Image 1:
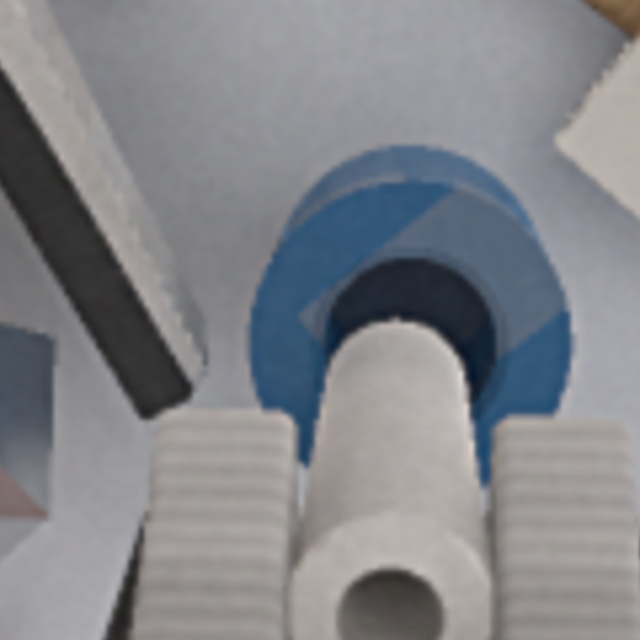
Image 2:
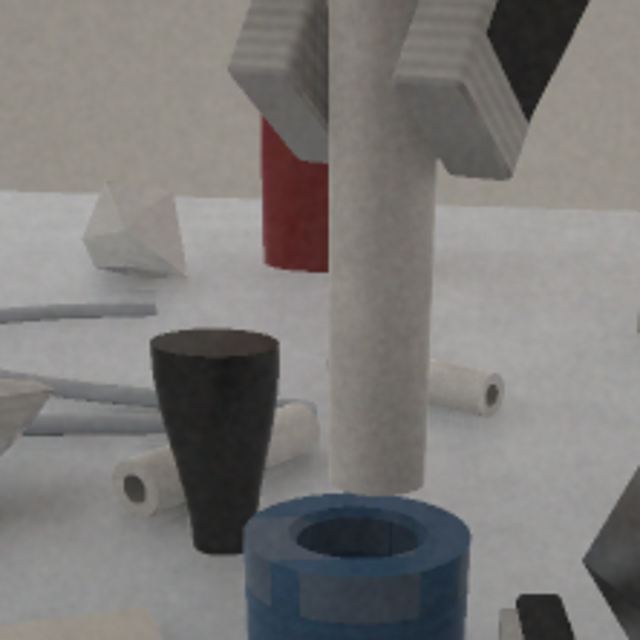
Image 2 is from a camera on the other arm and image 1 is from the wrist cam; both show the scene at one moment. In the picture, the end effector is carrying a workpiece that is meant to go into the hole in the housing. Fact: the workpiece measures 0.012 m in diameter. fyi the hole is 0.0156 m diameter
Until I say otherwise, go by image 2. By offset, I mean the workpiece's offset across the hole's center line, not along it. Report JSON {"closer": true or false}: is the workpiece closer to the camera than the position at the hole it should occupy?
{"closer": false}

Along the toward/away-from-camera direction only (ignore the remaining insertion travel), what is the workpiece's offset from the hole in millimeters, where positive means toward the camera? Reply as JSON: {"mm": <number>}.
{"mm": -1}

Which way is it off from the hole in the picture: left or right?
Right

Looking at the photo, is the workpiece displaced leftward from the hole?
No
